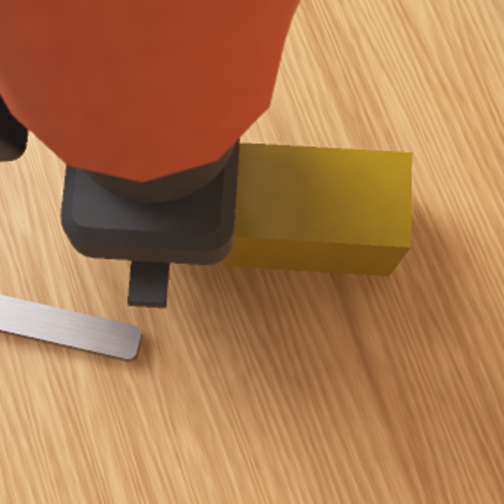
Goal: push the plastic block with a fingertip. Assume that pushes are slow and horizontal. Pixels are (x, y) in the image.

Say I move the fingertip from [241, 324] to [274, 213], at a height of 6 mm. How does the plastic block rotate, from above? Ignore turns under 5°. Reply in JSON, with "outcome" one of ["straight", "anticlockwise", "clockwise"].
{"outcome": "clockwise"}

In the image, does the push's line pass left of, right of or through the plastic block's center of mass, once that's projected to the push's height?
Left of it

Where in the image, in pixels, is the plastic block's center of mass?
[313, 212]
